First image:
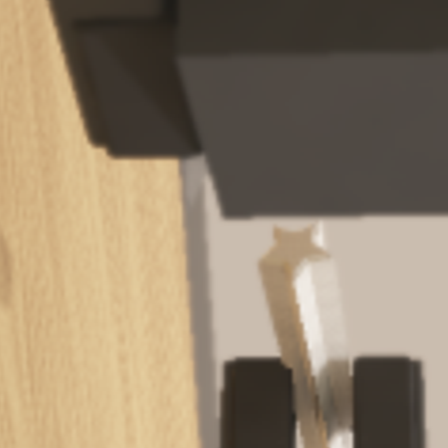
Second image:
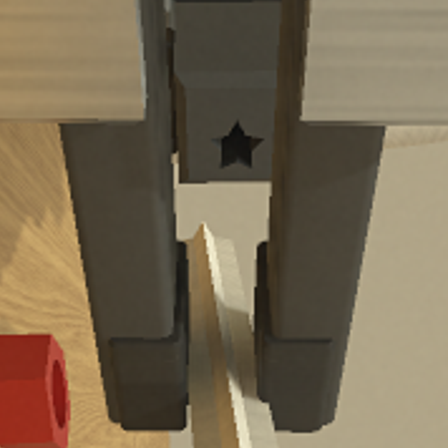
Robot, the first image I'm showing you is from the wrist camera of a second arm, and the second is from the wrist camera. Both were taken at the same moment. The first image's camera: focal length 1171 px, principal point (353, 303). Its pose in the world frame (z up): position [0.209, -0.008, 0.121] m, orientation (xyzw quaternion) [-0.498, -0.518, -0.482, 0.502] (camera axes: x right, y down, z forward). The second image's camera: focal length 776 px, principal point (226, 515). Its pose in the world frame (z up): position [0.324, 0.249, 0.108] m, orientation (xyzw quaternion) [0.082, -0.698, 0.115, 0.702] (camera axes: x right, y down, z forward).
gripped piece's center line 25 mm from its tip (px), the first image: (313, 337)
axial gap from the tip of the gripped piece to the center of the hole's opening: 0.0370 m
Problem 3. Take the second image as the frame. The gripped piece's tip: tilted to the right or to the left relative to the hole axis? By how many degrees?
4° left
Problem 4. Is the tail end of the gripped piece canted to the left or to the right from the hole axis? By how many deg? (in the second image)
4° right
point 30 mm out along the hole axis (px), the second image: (242, 231)
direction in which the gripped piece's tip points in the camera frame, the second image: [-0.09, -0.68, 0.73]
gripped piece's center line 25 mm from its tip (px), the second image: (213, 312)
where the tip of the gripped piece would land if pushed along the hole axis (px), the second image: (201, 142)
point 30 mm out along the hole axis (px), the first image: (348, 216)
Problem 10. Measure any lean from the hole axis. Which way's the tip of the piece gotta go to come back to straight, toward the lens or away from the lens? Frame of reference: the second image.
Toward
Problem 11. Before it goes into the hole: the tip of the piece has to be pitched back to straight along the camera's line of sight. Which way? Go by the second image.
Toward the lens
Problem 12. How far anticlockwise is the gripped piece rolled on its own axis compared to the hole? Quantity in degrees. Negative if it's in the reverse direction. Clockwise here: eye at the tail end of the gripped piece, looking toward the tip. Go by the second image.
0
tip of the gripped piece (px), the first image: (295, 246)
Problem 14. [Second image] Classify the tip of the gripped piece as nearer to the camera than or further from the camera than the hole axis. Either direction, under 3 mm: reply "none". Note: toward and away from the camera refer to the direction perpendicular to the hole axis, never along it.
none
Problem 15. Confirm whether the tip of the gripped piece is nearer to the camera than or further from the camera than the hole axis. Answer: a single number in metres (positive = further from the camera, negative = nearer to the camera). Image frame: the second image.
-0.0016
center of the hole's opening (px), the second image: (236, 147)
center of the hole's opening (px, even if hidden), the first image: (344, 104)
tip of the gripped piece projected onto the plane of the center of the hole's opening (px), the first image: (275, 116)
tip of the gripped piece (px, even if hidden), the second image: (203, 248)
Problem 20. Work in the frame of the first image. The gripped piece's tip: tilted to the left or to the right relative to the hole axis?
left
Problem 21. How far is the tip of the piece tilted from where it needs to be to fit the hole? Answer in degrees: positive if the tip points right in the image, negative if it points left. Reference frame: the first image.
-2°
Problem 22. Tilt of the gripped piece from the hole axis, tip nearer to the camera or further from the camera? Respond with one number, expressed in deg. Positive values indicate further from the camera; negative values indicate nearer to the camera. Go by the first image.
13
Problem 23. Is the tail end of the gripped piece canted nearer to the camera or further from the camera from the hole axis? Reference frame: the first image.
nearer
